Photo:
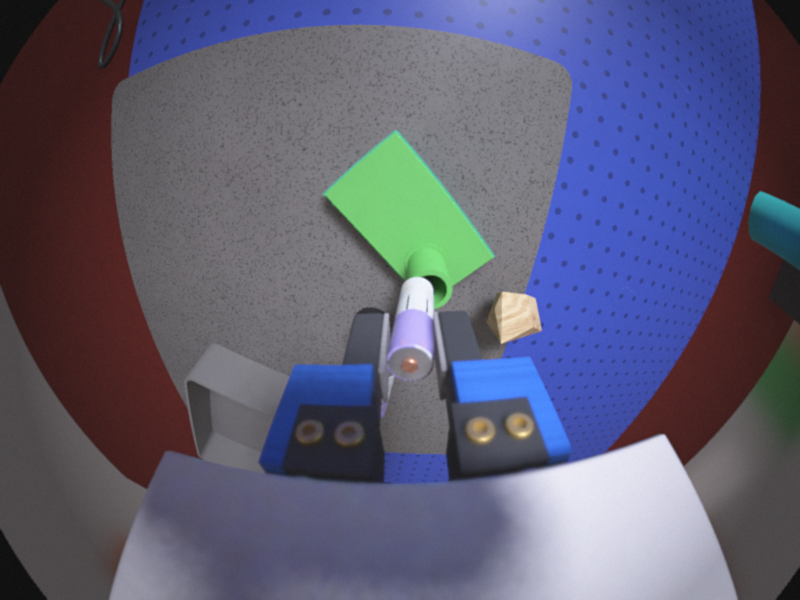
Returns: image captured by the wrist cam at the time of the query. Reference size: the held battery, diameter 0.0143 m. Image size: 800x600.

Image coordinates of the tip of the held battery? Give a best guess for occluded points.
(417, 291)
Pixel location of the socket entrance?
(430, 290)
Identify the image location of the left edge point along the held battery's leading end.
(401, 293)
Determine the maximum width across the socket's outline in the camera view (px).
34
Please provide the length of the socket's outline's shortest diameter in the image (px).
30
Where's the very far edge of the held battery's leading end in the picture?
(418, 305)
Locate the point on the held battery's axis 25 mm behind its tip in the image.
(414, 321)
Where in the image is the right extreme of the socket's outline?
(447, 288)
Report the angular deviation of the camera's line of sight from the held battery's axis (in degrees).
26
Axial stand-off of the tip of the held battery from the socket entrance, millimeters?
5.0 mm
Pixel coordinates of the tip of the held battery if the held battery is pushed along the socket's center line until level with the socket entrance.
(416, 286)
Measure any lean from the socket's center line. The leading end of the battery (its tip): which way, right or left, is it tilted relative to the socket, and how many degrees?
Right, 4°
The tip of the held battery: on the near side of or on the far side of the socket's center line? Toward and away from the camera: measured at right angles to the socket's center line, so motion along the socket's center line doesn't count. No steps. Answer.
Near side
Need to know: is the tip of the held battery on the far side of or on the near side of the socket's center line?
Near side
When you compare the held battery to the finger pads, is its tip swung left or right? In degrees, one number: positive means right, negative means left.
4
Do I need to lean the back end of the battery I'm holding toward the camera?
No.
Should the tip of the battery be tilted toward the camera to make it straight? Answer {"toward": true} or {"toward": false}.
{"toward": true}
